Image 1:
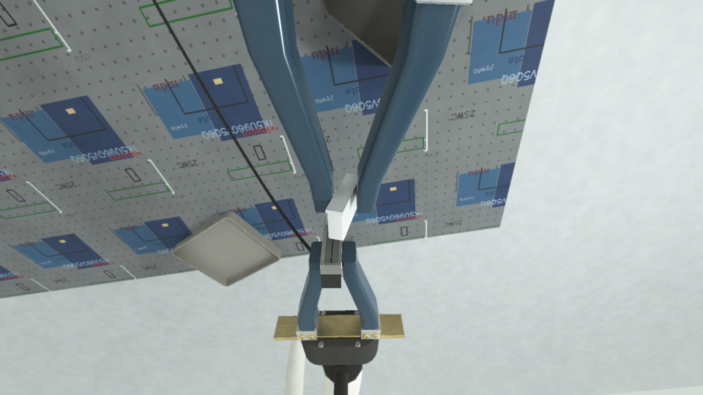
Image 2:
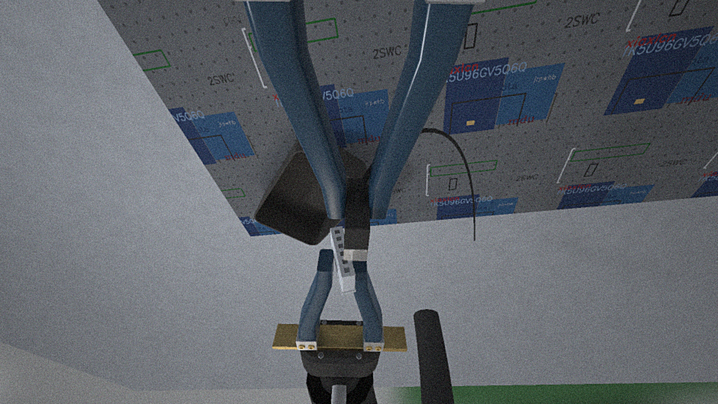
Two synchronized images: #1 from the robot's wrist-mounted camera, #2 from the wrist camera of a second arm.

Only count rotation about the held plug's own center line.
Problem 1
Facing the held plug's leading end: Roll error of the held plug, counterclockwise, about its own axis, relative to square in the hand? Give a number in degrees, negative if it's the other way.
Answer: 15.1
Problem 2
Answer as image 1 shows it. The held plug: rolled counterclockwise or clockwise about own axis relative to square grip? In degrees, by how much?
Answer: 15.1° clockwise
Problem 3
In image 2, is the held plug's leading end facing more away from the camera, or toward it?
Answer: toward
